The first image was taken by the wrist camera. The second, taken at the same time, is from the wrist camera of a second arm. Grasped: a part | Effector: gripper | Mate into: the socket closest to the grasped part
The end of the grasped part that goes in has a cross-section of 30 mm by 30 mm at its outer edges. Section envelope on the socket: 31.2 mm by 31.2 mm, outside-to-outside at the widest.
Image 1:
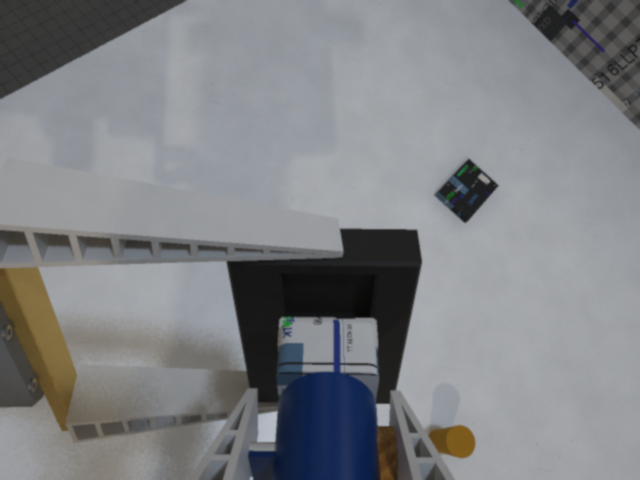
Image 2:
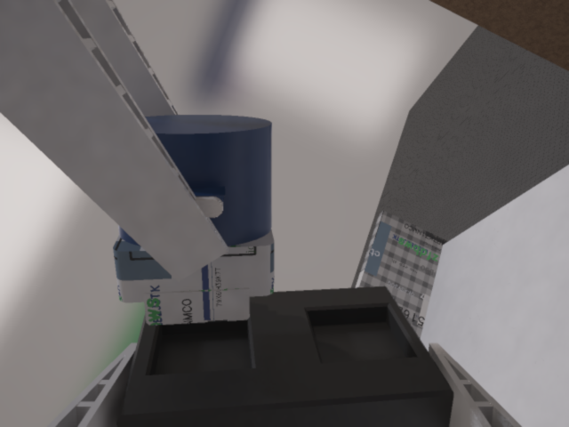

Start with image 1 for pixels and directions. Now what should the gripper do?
It's lined up and straight, so push it straight in.

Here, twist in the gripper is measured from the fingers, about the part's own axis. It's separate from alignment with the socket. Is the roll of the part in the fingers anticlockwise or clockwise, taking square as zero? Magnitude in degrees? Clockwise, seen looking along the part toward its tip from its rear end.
0 deg

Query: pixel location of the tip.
[327, 343]

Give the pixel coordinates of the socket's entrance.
[327, 304]

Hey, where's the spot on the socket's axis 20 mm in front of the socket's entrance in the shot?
[327, 353]

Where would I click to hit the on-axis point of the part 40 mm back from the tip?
[326, 464]

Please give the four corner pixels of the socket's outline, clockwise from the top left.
[281, 275], [375, 276], [369, 330], [285, 329]

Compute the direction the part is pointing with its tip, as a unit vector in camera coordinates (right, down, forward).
[0.02, -0.72, 0.69]

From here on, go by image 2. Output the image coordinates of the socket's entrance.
[203, 339]

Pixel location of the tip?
[200, 297]

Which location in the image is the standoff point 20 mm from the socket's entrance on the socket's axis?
[200, 286]

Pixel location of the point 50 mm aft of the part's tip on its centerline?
[192, 145]

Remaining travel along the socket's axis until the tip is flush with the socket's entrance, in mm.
16 mm

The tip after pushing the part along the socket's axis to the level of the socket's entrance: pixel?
[203, 339]

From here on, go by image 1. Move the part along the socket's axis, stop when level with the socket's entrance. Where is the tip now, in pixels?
[327, 304]
